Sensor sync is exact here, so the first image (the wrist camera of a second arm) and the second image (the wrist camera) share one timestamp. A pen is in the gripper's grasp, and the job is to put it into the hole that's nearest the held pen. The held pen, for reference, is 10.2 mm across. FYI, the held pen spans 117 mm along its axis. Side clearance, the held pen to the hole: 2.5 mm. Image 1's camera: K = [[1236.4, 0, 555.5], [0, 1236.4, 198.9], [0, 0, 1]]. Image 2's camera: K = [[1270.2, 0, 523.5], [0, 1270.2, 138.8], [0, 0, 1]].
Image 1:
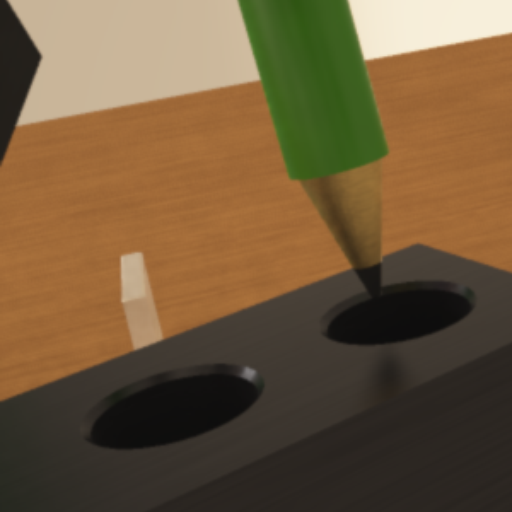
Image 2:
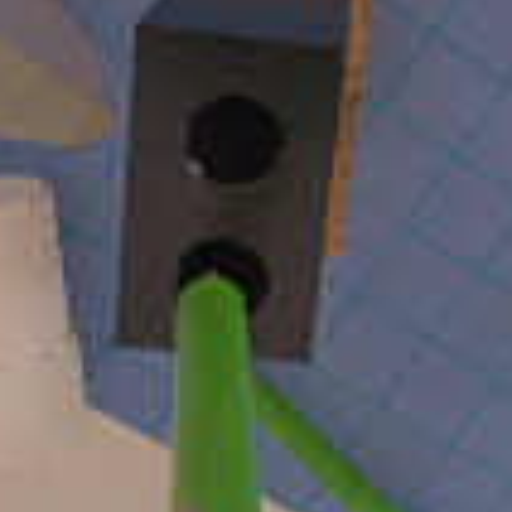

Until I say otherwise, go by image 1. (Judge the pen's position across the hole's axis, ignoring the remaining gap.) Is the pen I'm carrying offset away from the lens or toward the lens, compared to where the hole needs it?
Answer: It's offset toward the lens.
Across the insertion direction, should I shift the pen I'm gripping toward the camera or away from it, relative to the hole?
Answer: I should shift it away from the camera.
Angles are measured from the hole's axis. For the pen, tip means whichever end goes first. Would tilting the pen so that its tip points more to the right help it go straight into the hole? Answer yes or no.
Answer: no
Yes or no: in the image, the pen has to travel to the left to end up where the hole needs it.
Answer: No
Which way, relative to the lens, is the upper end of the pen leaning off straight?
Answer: Away from the lens
